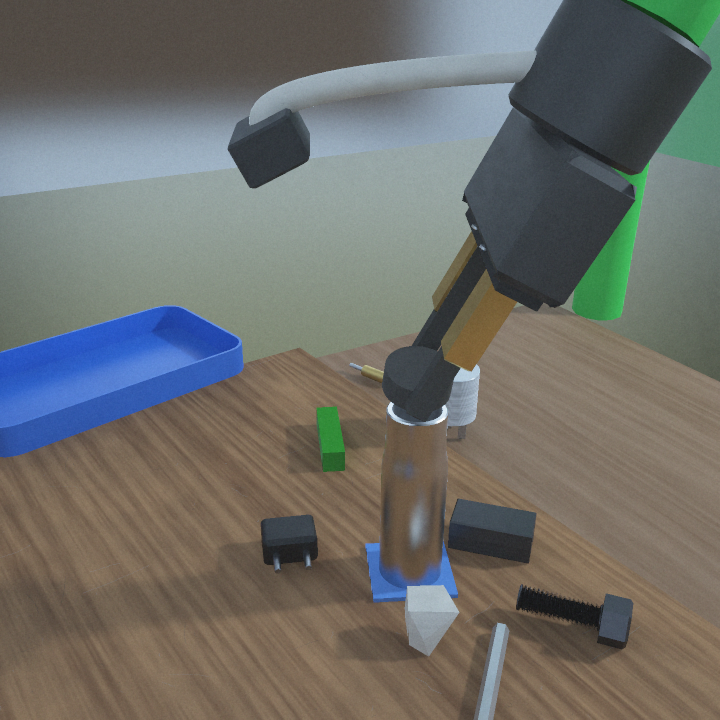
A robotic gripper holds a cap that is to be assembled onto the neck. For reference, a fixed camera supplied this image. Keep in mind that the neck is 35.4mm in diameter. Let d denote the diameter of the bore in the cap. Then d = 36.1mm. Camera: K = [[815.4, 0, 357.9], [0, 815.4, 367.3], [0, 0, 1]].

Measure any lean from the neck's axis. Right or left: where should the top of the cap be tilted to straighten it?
left

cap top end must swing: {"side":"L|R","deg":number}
{"side":"L","deg":6}

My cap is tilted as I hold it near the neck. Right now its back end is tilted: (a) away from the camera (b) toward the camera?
b

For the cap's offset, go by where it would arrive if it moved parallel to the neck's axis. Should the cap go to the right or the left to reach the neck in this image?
The right
